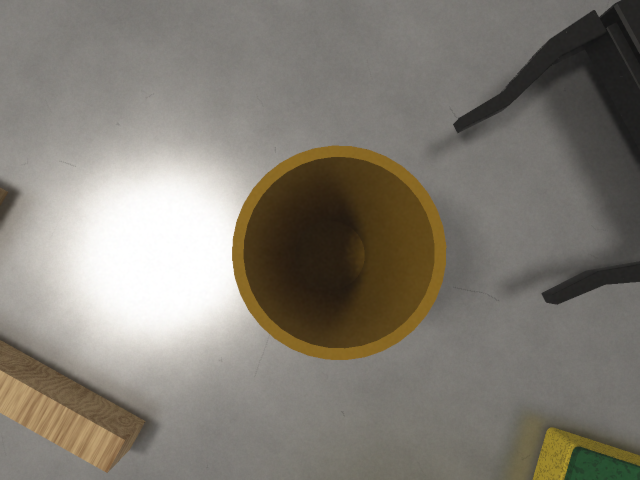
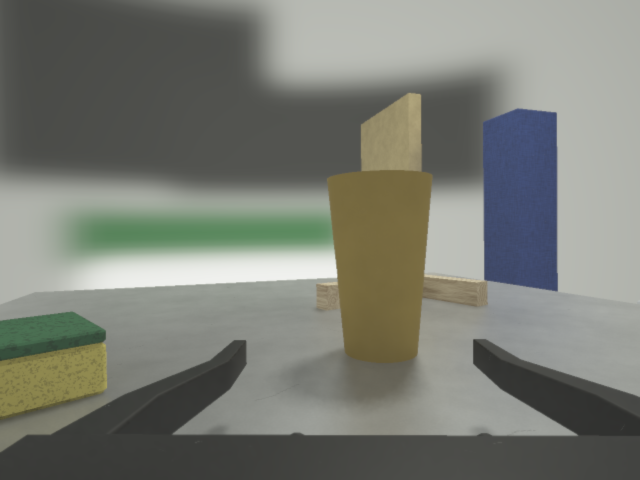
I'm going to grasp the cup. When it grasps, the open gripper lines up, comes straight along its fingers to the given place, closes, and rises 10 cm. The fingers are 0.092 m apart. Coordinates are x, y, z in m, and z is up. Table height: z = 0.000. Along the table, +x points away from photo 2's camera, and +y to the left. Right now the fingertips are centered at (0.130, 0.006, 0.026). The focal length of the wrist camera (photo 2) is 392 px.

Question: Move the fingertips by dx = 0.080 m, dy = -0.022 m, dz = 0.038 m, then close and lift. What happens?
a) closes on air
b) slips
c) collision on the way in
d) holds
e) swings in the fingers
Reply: d
